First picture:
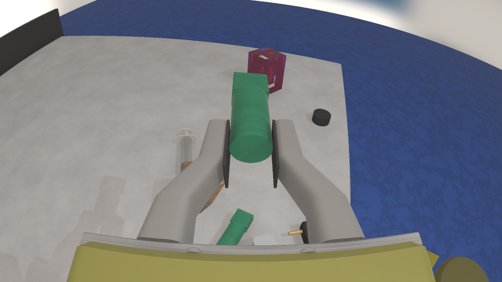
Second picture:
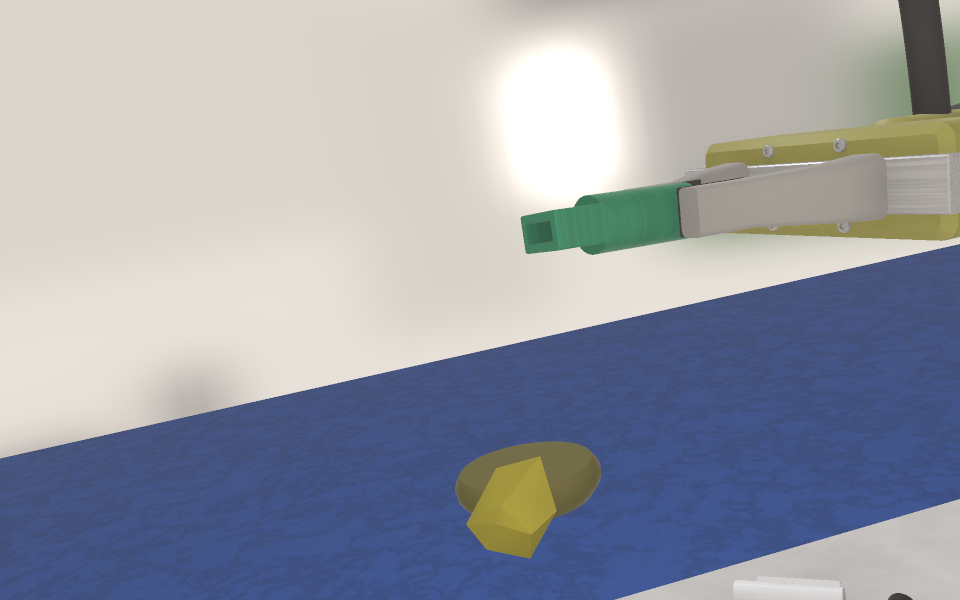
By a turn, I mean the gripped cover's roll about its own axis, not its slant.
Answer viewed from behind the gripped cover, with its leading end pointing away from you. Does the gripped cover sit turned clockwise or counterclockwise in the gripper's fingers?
clockwise

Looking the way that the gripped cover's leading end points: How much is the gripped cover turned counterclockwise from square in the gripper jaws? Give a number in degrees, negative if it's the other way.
-6
